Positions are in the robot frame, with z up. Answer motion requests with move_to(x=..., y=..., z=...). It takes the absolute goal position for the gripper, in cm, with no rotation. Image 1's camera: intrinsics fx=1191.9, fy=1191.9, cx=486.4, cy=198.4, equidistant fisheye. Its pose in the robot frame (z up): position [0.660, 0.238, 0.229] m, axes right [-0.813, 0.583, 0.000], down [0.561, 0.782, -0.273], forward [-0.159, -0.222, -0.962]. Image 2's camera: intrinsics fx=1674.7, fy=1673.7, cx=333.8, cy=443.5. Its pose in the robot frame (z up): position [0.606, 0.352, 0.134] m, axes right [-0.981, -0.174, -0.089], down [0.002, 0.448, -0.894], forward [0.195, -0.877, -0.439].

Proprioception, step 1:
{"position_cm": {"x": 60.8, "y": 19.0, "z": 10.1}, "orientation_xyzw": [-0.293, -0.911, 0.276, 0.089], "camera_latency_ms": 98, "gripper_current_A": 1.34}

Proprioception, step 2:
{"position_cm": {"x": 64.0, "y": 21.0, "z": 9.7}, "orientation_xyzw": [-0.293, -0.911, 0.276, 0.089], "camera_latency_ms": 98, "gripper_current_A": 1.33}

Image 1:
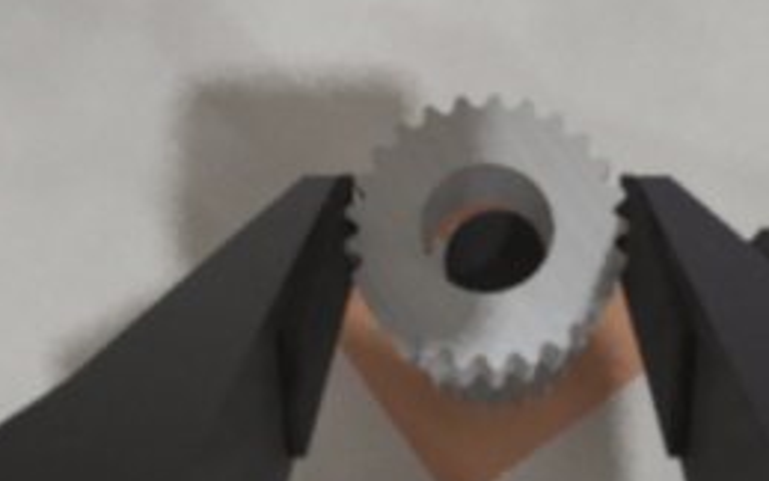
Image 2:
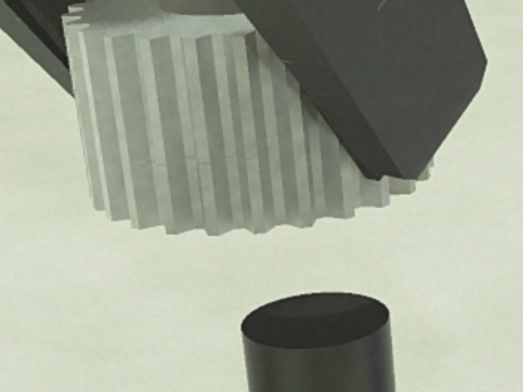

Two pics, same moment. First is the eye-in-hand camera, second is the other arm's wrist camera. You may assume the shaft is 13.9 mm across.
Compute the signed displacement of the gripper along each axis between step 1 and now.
{"x": 3.2, "y": 2.0, "z": -0.4}
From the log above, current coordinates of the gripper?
{"x": 64.0, "y": 21.0, "z": 9.7}
